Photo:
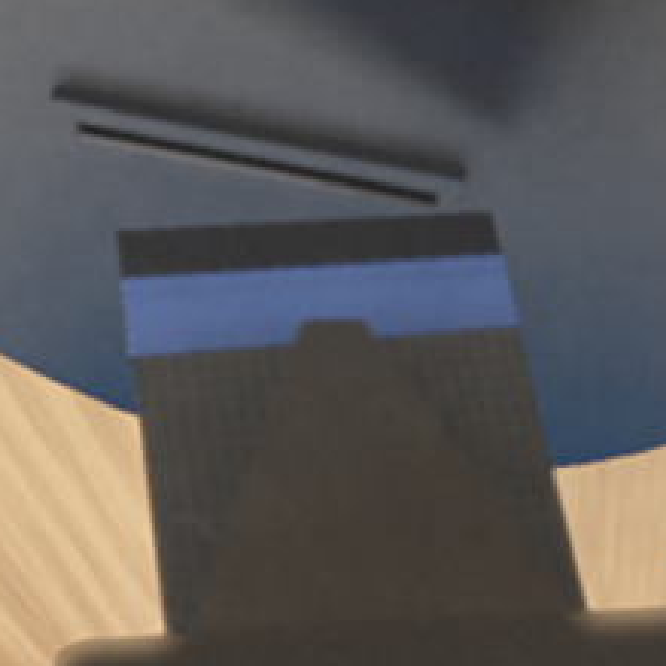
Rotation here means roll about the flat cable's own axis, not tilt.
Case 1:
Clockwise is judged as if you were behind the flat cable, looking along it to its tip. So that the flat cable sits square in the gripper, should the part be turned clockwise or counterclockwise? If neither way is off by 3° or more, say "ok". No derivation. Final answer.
Counterclockwise

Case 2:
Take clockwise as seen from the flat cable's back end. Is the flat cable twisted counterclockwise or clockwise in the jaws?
Clockwise
